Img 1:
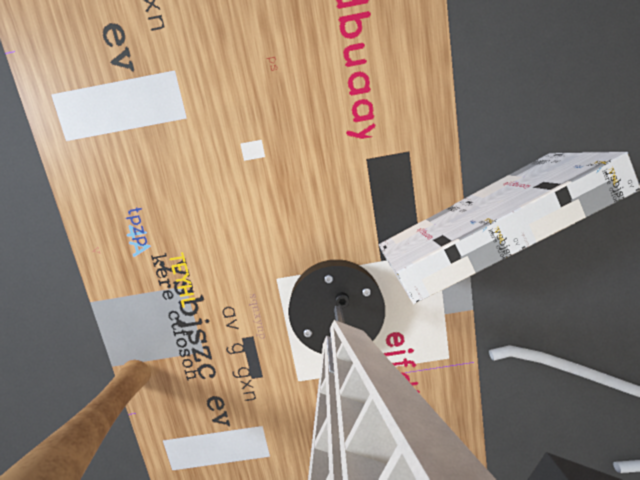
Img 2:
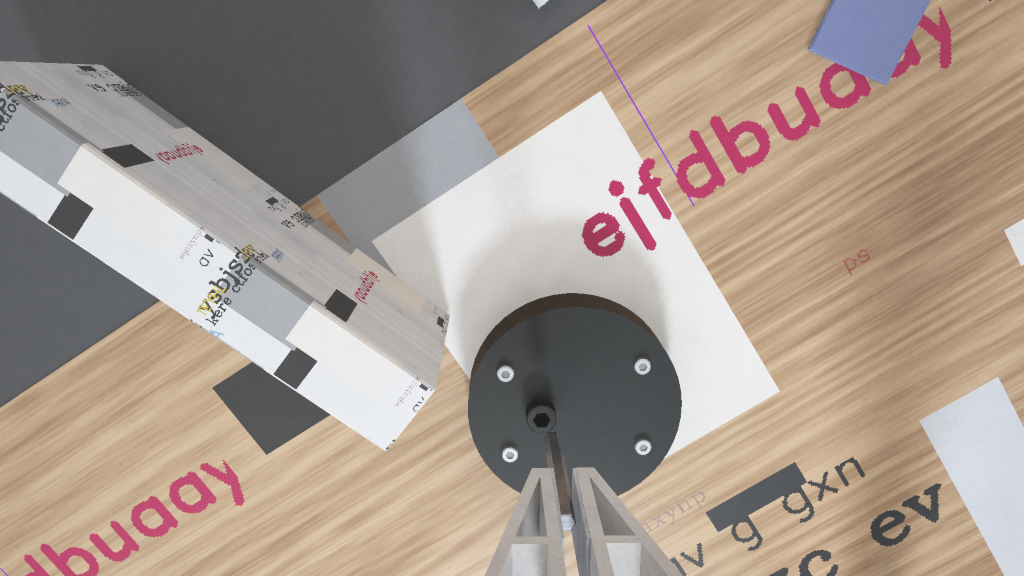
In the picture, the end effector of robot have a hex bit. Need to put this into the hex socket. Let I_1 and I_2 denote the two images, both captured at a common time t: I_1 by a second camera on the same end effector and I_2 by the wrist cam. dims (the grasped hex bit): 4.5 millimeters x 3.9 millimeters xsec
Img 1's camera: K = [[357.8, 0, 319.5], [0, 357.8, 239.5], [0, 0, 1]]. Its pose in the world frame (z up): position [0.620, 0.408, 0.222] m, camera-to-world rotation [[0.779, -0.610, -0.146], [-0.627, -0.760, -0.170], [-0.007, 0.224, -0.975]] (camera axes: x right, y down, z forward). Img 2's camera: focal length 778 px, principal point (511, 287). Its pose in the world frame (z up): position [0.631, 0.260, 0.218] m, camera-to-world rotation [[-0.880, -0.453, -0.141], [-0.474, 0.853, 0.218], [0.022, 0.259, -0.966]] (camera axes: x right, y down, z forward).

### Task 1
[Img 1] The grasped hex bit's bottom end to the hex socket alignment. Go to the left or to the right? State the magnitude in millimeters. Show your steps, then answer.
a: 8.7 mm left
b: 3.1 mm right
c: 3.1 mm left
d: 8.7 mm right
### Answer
Leading end at (338, 308), hex socket at (342, 302)
Gap along the axis ≈ 6.5 mm
Pushed straight in, it lands at (337, 304)
Its miss has a component of 5.2 px to the left
Scale that way ≈ 1.66 px/mm
Offset = 5.2 / 1.66 = 3.1 mm
Answer: b
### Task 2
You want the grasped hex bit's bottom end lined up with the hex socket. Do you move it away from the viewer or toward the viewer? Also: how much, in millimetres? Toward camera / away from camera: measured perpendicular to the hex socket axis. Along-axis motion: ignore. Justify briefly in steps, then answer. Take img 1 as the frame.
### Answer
Img 1: leading end at (338, 308), hex socket at (342, 302)
Img 2: leading end at (552, 438), hex socket at (541, 420)
Let g be the gap along the axis, d the offset away from img 1's camera, and s the offset to the right in img 1
s ≈ -3.1 mm
In img 1 it looks 3.5 mm out along the axis: 0.39 g + 0.92 d + 0.02 s = 3.5
In img 2 it looks 5.0 mm out along the axis: 0.42 g - 0.34 d - 0.84 s = 5.0
Solving: g = 6.6 mm, d = 1.1 mm
Answer: Toward, 1.1 mm
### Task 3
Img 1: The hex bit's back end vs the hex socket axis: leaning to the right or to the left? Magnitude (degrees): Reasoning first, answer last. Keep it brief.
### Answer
Leading end at (338, 308)
10 mm back along its center line: (339, 316)
If it were straight, that would be at (338, 316)
The difference has a component of 0.4 px to the right
At about 1.79 px/mm, that's 0.4 / 1.79 = 0.2 mm
Its back end leans asin(0.2 / 10) = 1° that way, so its leading end points to the left
Answer: Right, 1 degree
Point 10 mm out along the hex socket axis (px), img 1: (343, 308)
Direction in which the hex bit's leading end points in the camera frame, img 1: [-0.02, -0.23, 0.97]
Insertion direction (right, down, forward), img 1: [0.01, -0.22, 0.97]
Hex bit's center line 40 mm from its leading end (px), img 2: (564, 514)
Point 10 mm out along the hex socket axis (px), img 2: (543, 436)
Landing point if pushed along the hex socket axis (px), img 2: (550, 427)
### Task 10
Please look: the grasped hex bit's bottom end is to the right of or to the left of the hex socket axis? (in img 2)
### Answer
Right
